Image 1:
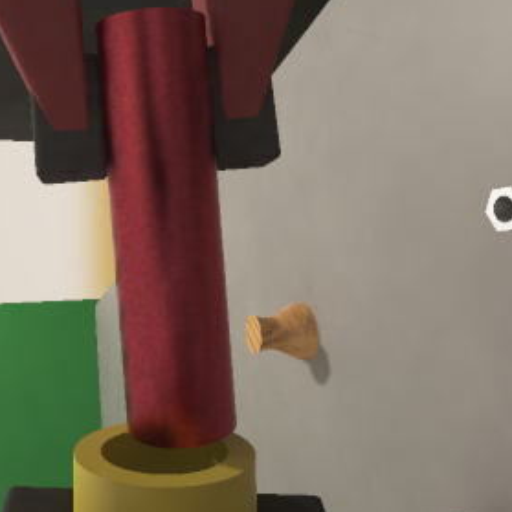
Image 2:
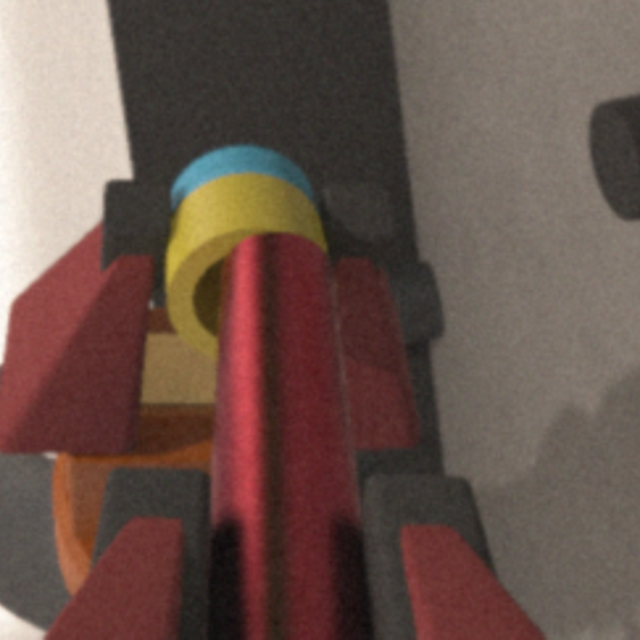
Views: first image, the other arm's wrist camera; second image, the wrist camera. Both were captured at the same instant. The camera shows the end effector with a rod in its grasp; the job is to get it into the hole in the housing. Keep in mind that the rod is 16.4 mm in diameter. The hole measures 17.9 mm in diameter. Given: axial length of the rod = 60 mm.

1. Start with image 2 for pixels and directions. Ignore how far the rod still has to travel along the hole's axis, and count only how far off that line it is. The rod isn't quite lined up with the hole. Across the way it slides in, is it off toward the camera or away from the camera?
toward
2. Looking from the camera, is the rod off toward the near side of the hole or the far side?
Near side
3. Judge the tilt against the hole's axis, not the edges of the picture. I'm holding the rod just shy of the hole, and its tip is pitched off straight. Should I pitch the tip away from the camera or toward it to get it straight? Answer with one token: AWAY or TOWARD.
AWAY
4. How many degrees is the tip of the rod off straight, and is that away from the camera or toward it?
4°, toward the camera
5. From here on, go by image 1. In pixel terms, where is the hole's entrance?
[164, 448]
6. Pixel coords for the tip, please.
[181, 423]
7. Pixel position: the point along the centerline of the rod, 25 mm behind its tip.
[168, 258]
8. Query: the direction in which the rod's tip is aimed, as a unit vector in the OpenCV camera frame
[0.08, 1.00, 0.01]
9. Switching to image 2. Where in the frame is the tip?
[276, 275]
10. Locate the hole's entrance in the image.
[252, 298]
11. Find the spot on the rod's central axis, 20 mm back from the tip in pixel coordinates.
[280, 390]
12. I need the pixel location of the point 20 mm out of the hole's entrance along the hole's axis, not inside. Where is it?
[265, 405]
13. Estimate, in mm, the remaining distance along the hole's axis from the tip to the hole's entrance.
1.6 mm
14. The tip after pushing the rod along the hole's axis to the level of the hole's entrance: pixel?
[275, 267]
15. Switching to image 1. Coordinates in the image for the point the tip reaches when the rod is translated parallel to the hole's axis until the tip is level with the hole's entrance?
[181, 434]
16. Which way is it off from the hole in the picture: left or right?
Right
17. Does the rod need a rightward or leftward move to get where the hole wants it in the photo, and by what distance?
Leftward, 2.6 mm
